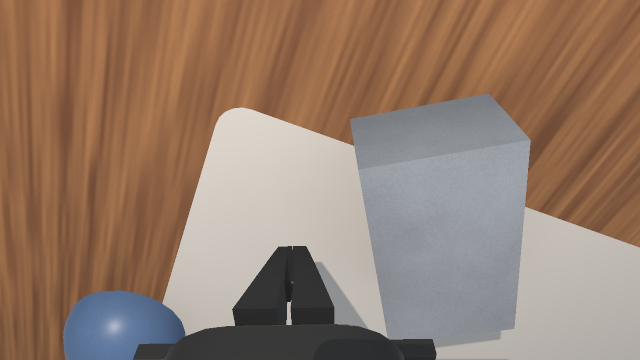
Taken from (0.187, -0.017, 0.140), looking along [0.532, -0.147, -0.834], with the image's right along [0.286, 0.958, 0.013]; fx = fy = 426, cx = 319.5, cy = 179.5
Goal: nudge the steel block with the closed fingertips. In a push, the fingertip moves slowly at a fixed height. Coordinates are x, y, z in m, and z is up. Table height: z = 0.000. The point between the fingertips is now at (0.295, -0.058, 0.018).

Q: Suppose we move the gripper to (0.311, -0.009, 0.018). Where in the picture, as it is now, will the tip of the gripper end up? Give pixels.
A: (425, 256)

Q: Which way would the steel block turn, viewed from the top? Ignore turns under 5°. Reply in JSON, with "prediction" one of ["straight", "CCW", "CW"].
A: {"prediction": "CCW"}

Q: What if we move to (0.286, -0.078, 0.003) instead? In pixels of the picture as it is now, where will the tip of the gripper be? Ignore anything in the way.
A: (243, 225)
